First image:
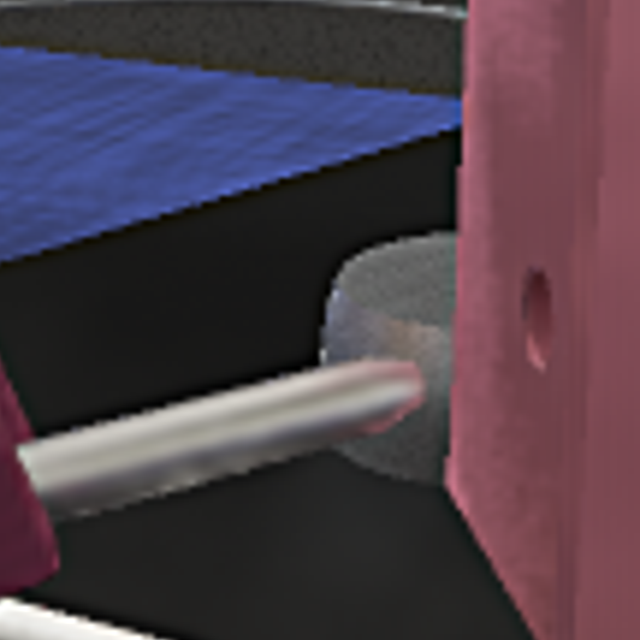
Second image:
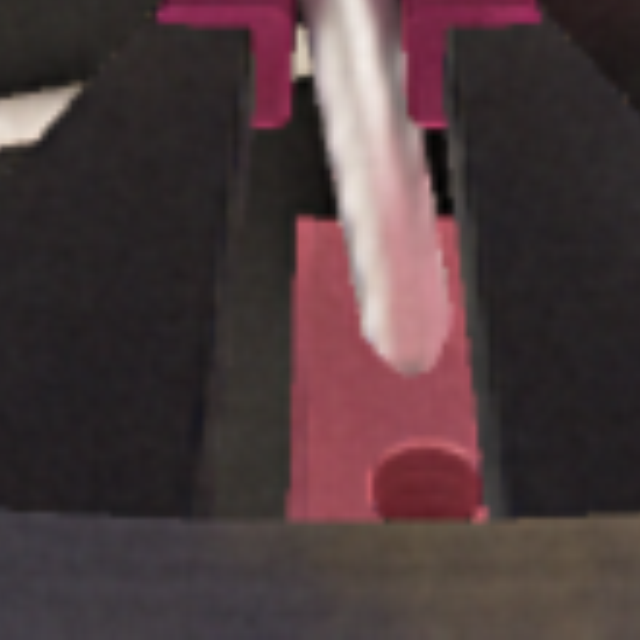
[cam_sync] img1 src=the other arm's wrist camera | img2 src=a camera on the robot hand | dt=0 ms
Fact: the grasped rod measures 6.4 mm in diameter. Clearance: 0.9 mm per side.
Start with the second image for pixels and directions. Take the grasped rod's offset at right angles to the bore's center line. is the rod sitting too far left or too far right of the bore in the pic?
too far left
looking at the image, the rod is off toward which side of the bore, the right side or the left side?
the left side
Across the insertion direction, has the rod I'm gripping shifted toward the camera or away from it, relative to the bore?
It has shifted away from the camera.
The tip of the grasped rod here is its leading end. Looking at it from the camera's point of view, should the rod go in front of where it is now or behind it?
front
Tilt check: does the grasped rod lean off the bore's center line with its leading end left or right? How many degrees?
Right, 8°
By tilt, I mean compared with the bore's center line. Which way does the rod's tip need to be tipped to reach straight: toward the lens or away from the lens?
Away from the lens, by 7°.
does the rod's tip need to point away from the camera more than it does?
yes
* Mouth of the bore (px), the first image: (537, 315)
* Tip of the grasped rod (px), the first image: (417, 382)
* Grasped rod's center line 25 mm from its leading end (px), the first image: (100, 467)
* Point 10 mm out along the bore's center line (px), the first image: (419, 325)
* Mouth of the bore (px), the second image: (426, 485)
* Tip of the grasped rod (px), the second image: (413, 358)
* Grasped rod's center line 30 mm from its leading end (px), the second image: (356, 37)
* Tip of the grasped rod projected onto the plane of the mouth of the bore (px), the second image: (410, 437)
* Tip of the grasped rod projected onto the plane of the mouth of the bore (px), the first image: (538, 371)
